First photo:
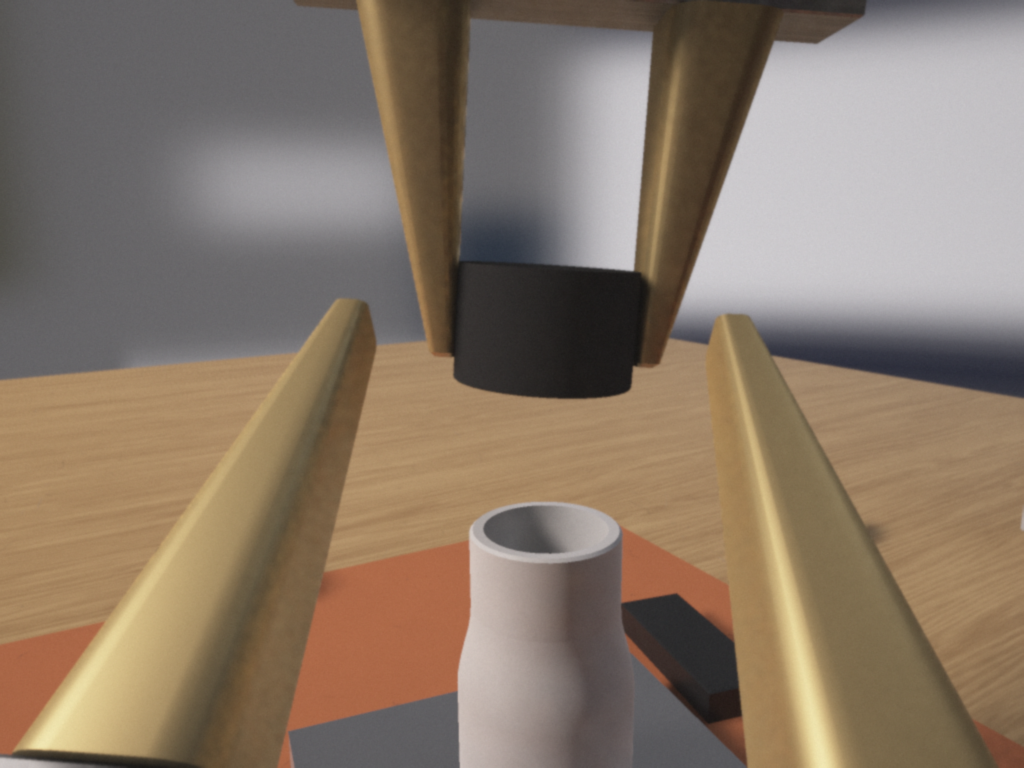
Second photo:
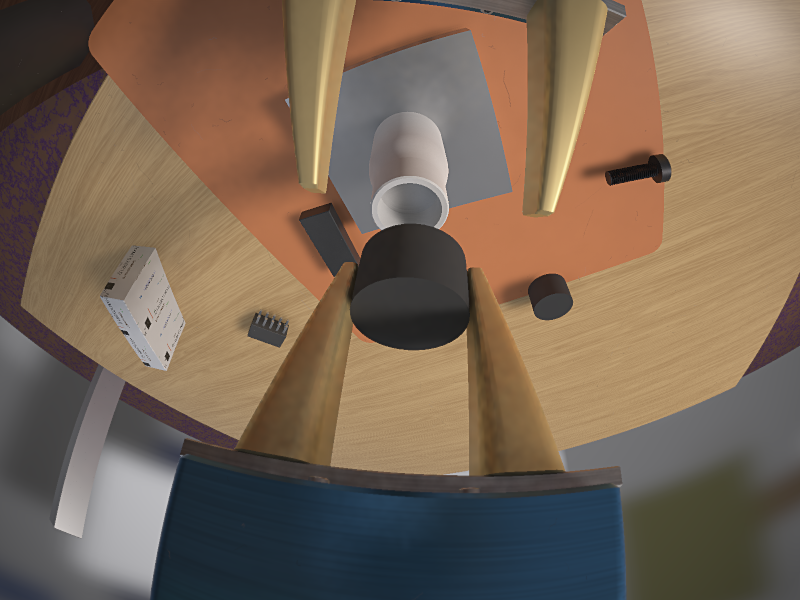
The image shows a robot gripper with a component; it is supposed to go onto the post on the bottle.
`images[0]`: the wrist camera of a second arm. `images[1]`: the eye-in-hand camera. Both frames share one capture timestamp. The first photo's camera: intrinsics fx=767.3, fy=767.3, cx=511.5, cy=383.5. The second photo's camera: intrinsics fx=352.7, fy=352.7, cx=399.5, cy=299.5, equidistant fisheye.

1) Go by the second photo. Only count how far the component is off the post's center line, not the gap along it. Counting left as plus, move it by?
0.8 mm
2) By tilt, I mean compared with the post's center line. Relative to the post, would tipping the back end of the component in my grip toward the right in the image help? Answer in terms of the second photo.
Yes
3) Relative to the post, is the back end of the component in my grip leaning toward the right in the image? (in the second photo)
No
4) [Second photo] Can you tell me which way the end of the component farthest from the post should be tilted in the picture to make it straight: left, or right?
Right
